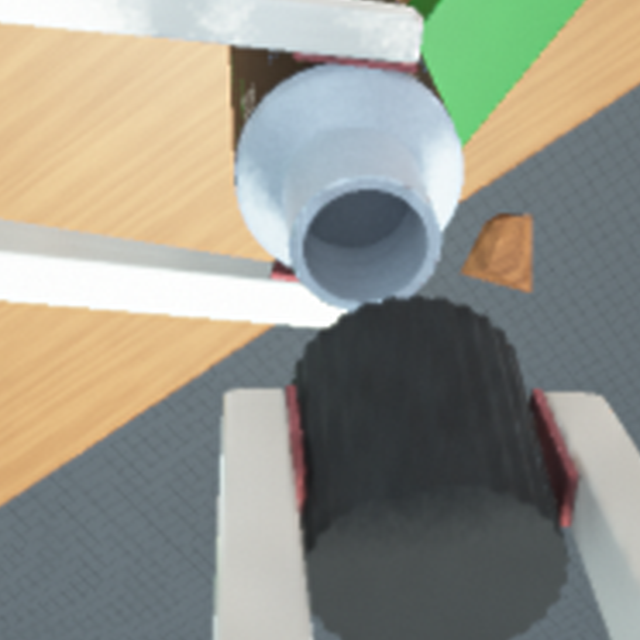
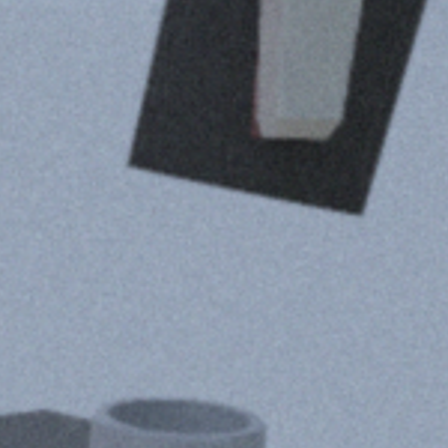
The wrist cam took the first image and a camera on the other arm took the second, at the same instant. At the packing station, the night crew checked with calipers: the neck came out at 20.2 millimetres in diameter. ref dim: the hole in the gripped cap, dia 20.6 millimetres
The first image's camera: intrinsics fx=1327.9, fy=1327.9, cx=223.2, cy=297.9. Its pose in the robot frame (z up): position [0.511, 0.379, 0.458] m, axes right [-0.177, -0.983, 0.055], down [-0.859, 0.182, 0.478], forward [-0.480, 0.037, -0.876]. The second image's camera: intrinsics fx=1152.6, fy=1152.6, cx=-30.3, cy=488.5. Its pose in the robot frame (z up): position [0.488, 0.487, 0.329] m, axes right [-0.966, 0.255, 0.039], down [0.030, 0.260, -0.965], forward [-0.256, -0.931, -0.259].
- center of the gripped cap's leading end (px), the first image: (405, 385)
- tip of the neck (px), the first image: (365, 246)
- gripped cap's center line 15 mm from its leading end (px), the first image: (419, 477)
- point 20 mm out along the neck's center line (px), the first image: (382, 320)
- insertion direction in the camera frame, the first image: [-0.01, -0.47, 0.88]
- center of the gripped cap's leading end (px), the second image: (242, 191)
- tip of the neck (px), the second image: (178, 416)
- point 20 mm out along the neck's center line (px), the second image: (194, 240)
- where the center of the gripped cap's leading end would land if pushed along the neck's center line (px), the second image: (220, 411)
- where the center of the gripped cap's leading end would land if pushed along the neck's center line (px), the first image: (380, 285)
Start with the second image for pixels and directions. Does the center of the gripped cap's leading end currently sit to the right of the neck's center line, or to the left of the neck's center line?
right
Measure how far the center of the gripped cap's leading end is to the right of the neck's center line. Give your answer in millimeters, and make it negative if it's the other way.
4.8
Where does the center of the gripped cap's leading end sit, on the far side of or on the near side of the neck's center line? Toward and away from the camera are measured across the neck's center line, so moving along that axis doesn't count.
far side
